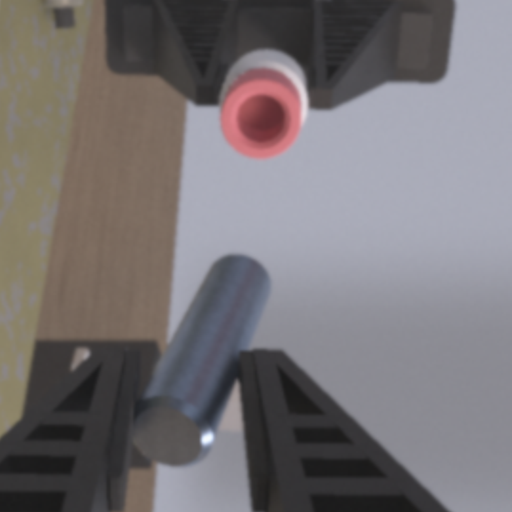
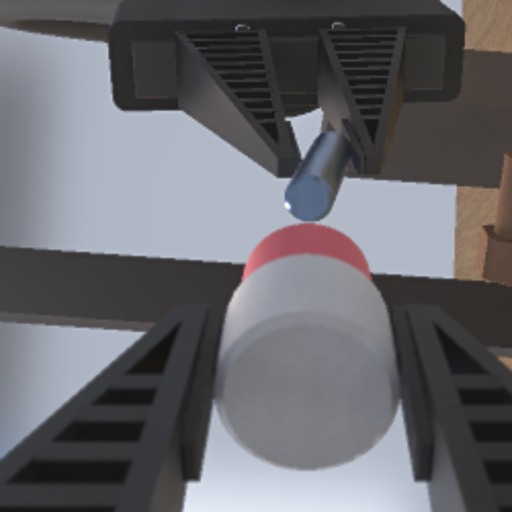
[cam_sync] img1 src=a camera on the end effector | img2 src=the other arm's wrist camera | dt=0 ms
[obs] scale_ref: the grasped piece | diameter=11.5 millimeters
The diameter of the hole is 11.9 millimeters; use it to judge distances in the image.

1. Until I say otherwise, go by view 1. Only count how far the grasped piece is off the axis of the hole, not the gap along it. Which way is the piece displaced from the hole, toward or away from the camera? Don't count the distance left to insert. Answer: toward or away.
away
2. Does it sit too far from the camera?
Yes.
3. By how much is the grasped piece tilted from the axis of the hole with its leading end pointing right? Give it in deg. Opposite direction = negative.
8
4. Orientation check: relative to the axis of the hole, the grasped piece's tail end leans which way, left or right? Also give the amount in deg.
8° left
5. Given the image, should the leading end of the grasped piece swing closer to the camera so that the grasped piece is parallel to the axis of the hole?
no
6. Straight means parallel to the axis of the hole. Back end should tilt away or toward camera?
toward
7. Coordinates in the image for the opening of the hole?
(260, 119)
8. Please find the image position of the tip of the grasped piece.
(240, 281)
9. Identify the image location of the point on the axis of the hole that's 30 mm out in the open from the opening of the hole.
(254, 154)
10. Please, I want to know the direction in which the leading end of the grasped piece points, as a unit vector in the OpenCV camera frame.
[0.26, -0.44, 0.86]
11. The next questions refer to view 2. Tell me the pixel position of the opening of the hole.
(307, 281)
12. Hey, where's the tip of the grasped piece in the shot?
(308, 199)
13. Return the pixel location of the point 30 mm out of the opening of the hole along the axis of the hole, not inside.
(307, 211)
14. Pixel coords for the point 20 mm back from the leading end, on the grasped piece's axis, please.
(319, 176)
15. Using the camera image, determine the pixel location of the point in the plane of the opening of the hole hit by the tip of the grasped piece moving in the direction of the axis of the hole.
(308, 349)
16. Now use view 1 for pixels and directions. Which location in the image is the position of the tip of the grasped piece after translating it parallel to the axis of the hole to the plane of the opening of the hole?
(257, 167)
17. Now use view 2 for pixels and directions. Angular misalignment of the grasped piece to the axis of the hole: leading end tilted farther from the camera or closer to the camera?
closer
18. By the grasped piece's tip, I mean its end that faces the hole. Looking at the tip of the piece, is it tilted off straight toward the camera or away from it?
Toward
